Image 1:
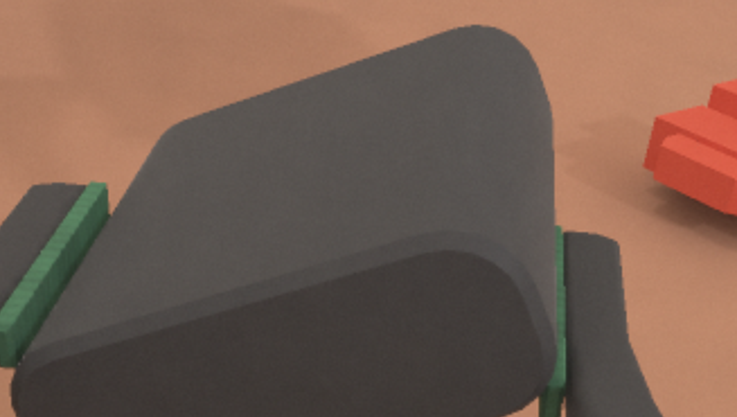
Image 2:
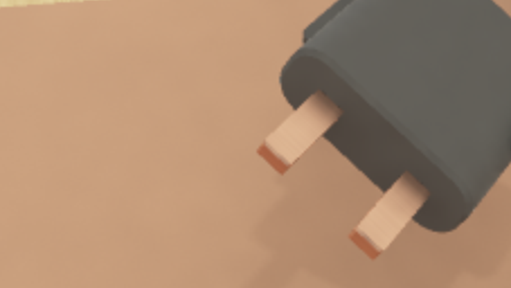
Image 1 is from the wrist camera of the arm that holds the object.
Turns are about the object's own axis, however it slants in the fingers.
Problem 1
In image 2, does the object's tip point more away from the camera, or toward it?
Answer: Toward
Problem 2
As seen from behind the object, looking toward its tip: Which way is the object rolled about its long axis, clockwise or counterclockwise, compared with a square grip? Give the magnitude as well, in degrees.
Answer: Counterclockwise, 24.3°
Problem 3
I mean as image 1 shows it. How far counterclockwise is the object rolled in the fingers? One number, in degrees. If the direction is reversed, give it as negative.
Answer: +24.3
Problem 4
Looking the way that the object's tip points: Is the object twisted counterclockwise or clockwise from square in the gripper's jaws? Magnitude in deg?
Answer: Counterclockwise, 24.3°
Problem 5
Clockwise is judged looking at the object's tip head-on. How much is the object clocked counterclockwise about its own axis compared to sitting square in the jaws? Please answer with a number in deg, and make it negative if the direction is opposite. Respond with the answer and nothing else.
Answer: -24.3
